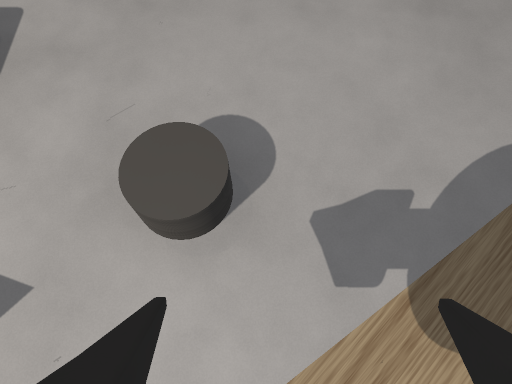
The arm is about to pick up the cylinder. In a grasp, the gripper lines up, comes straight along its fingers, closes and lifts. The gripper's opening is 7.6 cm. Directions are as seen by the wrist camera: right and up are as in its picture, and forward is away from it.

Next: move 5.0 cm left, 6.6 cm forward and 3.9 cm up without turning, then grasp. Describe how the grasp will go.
It's held firmly, and lifts cleanly.

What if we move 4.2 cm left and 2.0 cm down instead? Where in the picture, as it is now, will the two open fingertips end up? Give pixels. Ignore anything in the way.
(15, 372) and (285, 375)
